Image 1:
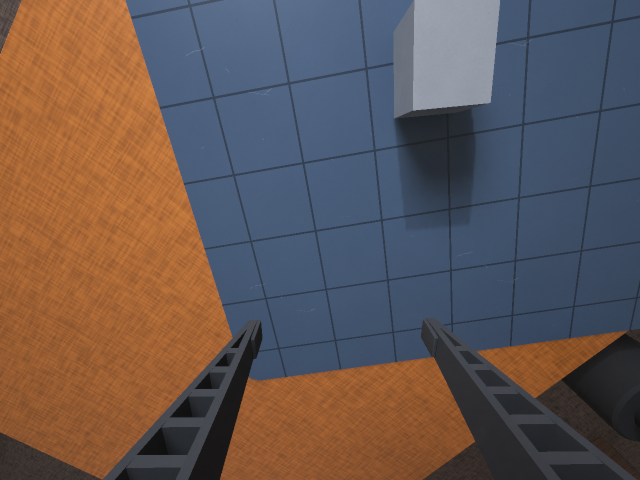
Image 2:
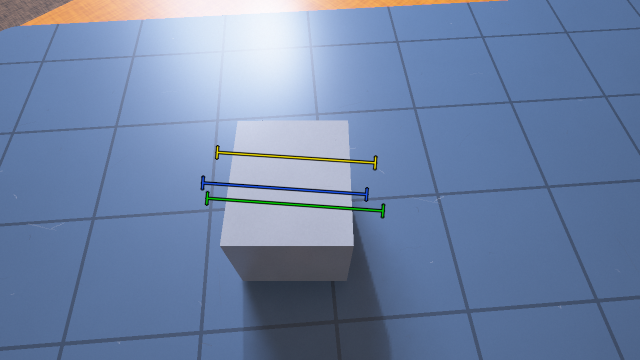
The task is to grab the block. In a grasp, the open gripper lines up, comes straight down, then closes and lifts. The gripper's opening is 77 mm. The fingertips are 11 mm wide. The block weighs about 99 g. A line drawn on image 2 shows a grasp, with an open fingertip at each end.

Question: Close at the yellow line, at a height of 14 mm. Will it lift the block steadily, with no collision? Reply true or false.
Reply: true
